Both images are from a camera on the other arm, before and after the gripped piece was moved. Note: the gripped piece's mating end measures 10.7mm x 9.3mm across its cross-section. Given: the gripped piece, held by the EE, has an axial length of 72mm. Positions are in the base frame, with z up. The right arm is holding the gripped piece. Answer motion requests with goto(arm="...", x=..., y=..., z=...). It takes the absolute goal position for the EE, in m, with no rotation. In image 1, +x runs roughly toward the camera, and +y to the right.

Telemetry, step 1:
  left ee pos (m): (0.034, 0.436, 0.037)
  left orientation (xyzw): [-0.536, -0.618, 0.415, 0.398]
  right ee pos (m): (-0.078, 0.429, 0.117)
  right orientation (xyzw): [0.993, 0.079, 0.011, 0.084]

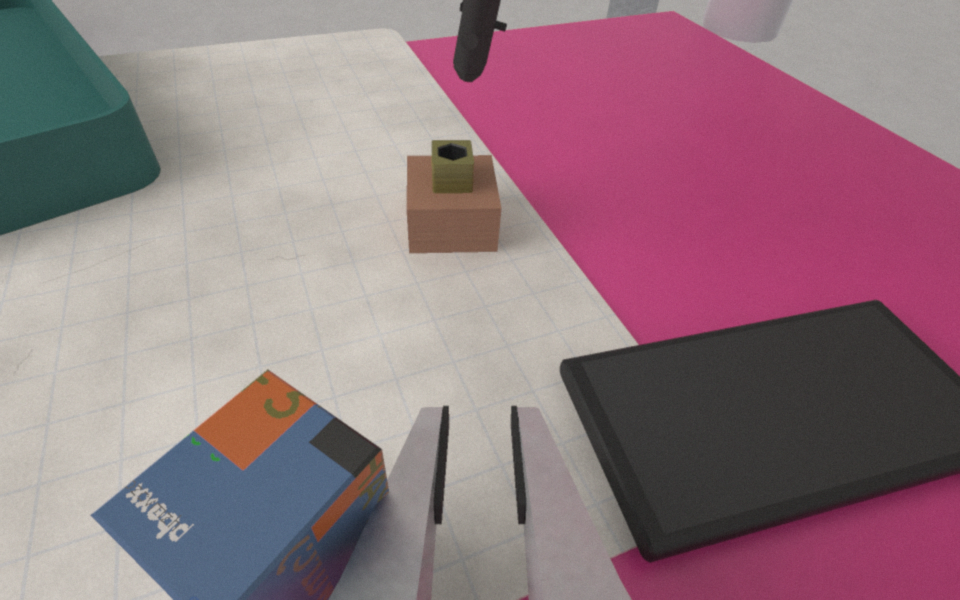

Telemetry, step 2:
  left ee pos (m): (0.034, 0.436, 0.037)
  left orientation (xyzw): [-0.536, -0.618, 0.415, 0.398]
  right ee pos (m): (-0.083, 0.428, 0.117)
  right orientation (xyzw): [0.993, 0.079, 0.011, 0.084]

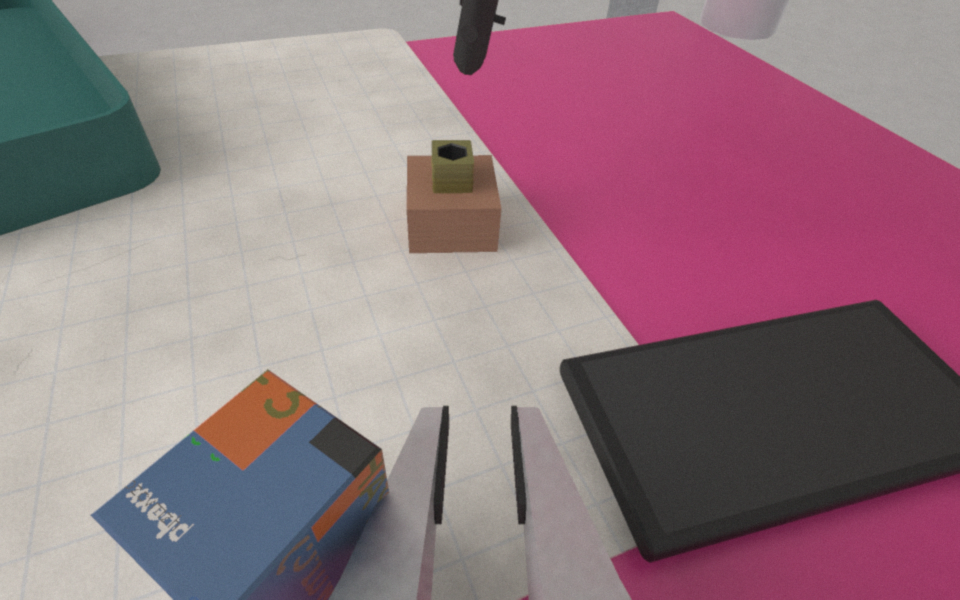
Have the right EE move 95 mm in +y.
goto(arm="right", x=-0.083, y=0.523, z=0.117)
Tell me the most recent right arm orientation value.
[0.993, 0.079, 0.011, 0.084]
